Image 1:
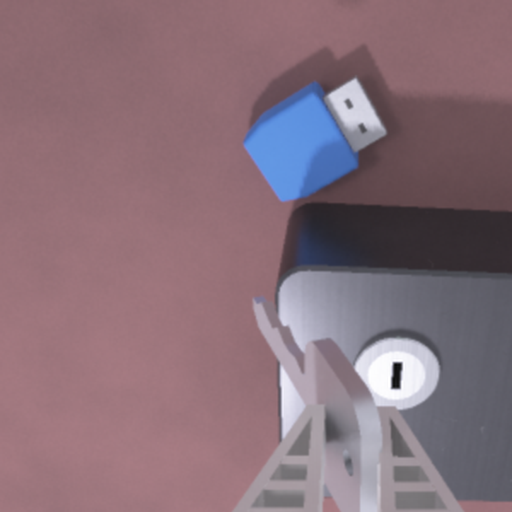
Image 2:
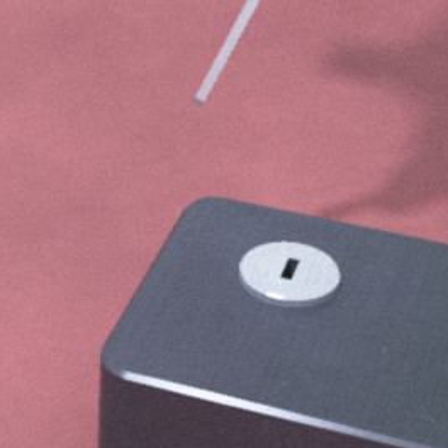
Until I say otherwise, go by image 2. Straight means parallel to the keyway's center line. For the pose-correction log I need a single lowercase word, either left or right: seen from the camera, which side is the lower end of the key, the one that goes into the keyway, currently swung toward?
left
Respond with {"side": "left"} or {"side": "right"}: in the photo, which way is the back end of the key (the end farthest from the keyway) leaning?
{"side": "right"}
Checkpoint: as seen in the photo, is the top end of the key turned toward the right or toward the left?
right
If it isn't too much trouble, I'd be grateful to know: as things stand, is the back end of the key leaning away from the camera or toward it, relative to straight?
Toward
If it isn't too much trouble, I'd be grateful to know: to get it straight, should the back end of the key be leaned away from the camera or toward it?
Away
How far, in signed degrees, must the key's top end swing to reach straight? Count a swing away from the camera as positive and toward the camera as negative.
+3°
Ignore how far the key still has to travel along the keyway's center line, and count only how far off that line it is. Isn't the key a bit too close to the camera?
No
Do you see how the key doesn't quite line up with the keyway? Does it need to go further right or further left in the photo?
It needs to go further right.
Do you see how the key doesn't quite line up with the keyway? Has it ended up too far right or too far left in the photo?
It's ended up too far left.
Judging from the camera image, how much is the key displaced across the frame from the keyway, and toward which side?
23 mm toward the left
